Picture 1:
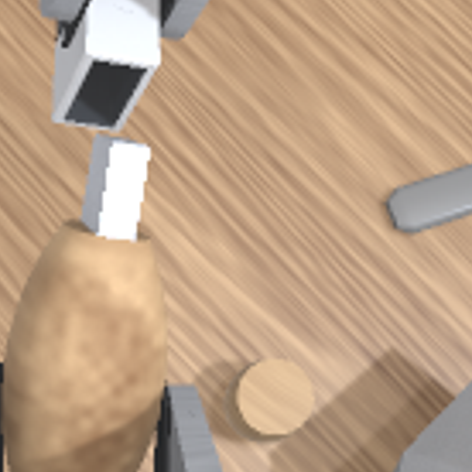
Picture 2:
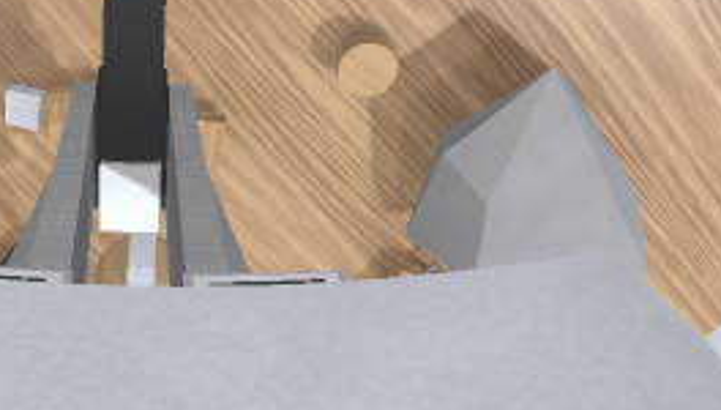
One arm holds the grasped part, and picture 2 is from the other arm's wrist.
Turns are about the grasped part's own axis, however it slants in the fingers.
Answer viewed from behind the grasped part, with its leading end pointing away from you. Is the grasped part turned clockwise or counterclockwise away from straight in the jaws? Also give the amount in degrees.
10° clockwise
